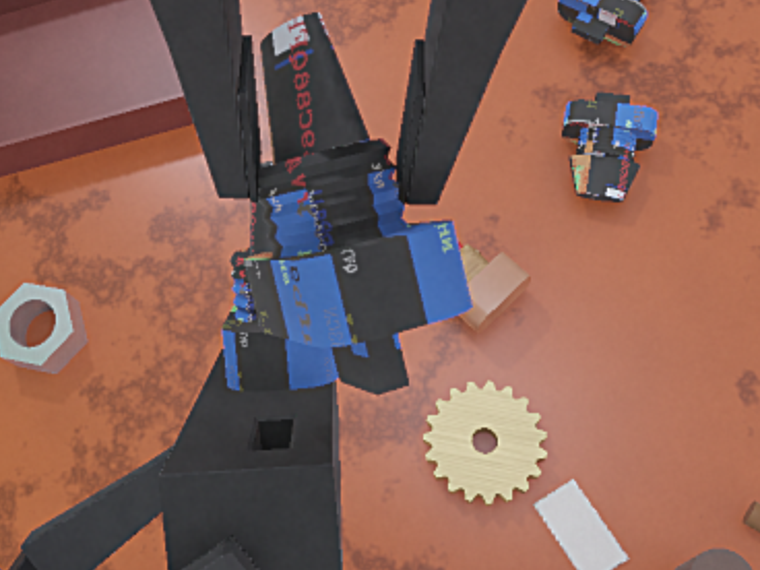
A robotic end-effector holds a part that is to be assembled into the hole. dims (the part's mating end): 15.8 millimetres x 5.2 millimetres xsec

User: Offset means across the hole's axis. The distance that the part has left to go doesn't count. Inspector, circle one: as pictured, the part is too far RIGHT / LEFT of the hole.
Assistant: Right

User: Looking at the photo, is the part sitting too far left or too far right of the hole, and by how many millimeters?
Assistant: Too far right, 17 mm

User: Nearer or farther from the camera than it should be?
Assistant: nearer

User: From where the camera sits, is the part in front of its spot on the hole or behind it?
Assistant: in front

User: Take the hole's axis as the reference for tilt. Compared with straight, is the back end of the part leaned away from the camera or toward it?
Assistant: Away from the camera

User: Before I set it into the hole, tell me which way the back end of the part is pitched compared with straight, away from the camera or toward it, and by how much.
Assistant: Away from the camera by 3.7°

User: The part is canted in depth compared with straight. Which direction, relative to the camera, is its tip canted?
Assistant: Toward the camera

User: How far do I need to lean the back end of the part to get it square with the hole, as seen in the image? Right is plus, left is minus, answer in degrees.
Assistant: 8.5°

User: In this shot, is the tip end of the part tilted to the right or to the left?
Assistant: It's tilted to the right.
